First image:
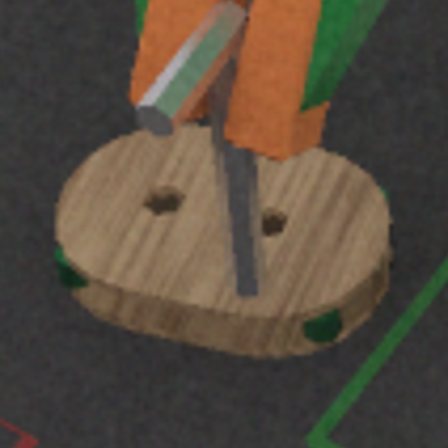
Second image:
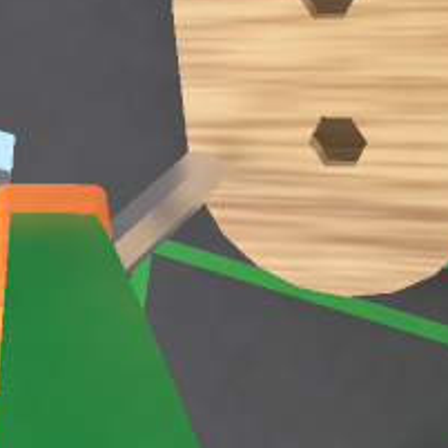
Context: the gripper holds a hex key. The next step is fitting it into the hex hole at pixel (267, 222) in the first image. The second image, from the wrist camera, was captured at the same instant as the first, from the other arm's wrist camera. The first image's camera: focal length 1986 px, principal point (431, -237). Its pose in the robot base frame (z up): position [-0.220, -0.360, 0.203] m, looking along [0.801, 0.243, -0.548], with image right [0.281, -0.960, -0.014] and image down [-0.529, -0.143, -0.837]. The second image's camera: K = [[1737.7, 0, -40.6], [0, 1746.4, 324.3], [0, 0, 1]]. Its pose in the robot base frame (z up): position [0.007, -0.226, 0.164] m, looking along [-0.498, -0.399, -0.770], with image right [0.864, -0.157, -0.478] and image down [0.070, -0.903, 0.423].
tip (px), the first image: (247, 285)
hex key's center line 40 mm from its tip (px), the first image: (224, 55)
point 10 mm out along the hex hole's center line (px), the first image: (263, 167)
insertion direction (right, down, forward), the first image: [0.01, 0.84, 0.55]
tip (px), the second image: (203, 171)
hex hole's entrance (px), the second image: (337, 142)
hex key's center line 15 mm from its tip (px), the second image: (139, 229)
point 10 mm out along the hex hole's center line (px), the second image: (304, 179)
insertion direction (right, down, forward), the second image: [0.48, -0.42, 0.77]
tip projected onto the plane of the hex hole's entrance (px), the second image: (213, 161)
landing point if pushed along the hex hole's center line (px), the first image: (249, 299)
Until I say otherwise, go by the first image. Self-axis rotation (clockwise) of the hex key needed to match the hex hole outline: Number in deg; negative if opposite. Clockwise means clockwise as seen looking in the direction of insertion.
-7
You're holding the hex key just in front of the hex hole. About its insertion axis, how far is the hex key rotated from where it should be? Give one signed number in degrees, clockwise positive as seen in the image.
+7°
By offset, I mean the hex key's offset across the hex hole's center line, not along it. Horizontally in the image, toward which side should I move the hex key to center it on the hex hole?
The right.
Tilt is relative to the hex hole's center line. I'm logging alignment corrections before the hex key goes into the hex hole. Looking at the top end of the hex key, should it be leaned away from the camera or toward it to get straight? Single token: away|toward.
away
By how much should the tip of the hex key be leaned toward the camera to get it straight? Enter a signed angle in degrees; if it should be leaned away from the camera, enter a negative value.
2°
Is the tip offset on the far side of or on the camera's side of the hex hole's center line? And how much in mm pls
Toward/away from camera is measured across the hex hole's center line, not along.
camera's side, 13.0 mm
